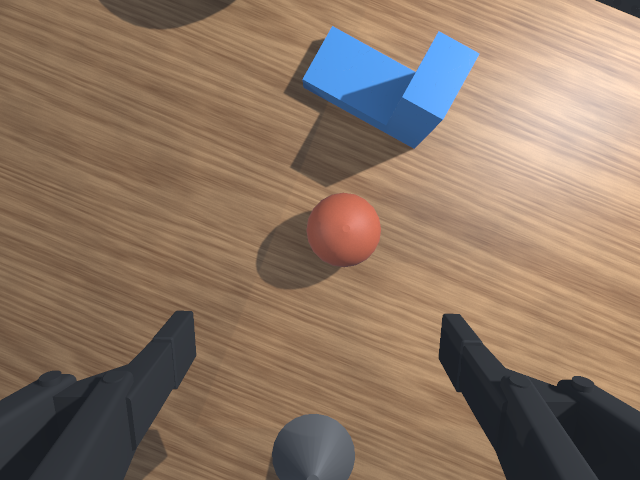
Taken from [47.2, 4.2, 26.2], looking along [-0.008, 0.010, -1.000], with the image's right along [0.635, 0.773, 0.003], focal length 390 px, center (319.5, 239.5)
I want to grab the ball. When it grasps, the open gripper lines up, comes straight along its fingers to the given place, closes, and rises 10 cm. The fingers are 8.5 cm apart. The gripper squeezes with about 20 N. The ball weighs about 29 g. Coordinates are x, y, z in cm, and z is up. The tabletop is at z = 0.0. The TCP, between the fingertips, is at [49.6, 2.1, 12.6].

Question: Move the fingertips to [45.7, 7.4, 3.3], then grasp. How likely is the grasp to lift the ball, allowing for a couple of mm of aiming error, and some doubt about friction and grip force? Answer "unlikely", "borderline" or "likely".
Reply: unlikely

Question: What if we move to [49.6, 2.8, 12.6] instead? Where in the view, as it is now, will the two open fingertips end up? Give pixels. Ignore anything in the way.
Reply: [209, 322] and [454, 324]

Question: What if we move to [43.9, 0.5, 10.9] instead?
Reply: [86, 239] and [302, 241]

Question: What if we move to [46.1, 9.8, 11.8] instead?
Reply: [303, 124] and [533, 127]

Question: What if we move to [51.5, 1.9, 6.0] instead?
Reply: [254, 336] and [419, 337]

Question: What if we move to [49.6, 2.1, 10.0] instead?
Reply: [215, 319] and [420, 321]

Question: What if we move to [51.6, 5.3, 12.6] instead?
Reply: [302, 319] and [546, 322]

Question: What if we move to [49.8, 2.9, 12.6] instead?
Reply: [215, 324] and [459, 327]
